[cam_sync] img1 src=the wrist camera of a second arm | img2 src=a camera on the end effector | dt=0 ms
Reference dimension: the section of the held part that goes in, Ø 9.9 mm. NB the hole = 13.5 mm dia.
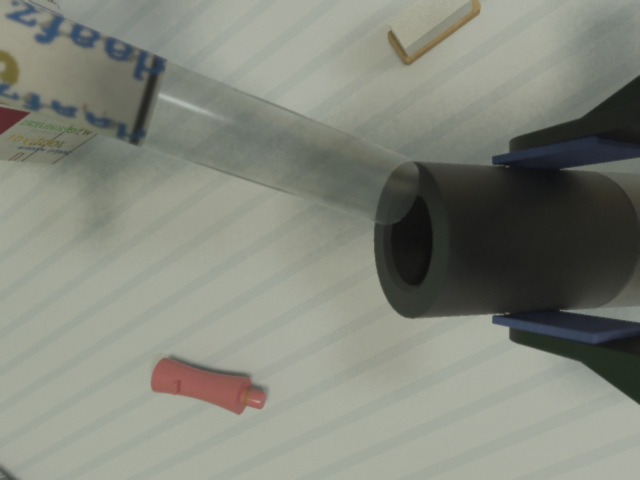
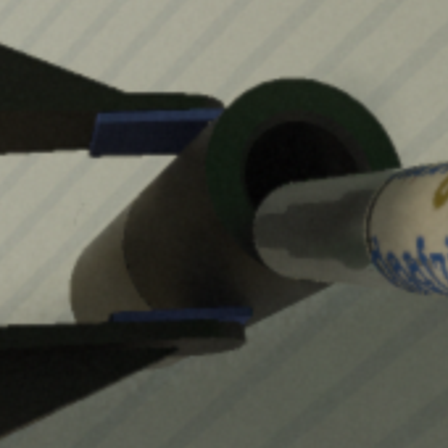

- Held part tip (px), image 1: [398, 192]
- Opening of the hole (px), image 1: [405, 240]
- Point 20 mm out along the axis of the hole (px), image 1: [271, 240]
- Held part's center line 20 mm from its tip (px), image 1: [266, 144]
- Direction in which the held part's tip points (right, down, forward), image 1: [0.88, 0.25, 0.41]
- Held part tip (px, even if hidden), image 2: [297, 230]
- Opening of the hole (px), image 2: [307, 177]
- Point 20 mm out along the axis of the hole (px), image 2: [396, 113]
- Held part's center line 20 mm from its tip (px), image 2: [365, 230]
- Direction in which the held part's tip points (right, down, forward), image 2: [-0.10, 0.00, 0.99]
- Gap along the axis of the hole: 3 mm
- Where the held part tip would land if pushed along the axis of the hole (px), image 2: [287, 237]
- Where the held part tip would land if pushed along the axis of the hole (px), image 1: [415, 192]
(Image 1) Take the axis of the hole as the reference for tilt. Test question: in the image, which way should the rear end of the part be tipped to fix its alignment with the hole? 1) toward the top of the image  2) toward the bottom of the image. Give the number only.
2
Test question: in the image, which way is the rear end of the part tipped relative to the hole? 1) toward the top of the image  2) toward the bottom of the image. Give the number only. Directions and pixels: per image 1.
1
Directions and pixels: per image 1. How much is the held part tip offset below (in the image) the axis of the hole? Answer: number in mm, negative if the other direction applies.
-7
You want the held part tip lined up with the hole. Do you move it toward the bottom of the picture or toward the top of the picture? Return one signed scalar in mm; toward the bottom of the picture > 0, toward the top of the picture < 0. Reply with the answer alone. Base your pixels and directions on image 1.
7
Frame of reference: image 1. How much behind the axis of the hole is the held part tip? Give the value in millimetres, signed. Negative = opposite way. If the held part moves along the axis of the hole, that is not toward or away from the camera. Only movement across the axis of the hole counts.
-3
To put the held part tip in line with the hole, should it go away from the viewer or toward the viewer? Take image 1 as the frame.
Away
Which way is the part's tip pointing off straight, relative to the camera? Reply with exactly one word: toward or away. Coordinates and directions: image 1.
away
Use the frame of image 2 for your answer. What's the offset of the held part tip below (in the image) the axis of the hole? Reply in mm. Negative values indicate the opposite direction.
7
